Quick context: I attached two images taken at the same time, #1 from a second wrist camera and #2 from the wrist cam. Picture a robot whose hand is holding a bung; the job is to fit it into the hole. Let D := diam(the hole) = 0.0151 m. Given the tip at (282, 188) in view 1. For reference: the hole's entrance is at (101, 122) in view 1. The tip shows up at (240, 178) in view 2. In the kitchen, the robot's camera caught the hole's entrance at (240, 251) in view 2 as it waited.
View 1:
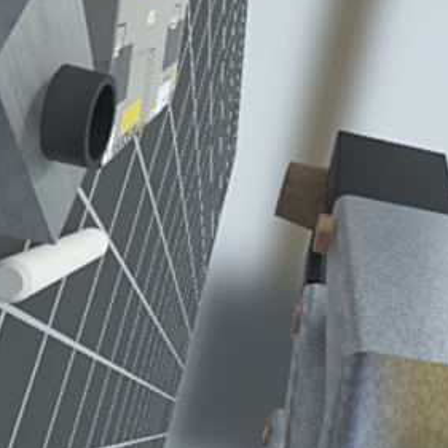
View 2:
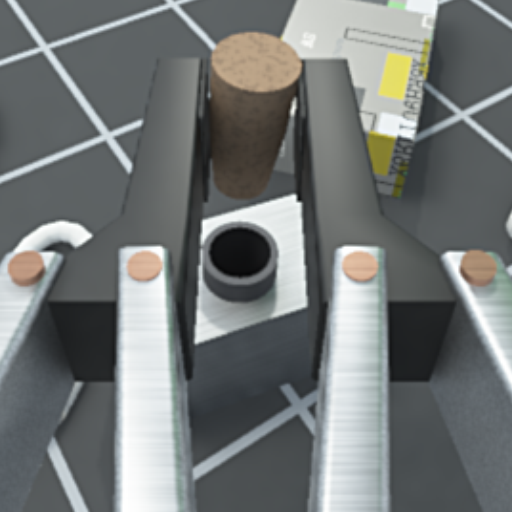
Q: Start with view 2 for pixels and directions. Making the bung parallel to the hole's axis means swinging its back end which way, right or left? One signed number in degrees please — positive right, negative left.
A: -4
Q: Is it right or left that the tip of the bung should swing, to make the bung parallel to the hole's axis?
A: Right
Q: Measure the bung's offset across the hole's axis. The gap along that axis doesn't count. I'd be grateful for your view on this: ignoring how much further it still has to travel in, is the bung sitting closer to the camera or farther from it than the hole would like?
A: closer
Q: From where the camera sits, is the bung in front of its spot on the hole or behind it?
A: in front
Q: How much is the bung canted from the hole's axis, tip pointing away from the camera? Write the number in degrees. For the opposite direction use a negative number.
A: 1
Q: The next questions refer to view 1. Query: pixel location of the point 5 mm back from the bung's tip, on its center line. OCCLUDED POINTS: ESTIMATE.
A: (307, 195)
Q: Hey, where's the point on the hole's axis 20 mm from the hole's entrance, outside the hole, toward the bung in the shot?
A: (207, 147)
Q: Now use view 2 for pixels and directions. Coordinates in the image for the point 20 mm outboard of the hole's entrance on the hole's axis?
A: (241, 198)
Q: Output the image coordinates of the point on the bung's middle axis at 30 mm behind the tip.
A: (256, 63)
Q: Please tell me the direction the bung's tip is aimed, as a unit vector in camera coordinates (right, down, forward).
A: [-0.10, 0.71, 0.70]
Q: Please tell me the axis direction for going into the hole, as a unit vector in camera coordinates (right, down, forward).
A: [-0.03, 0.72, 0.69]
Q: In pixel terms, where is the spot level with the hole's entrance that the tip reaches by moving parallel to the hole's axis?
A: (237, 281)
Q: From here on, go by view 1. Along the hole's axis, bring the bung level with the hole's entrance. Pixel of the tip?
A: (86, 143)
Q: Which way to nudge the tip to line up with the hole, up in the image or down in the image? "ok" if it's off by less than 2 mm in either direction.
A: Up
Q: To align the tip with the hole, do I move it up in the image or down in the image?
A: Up
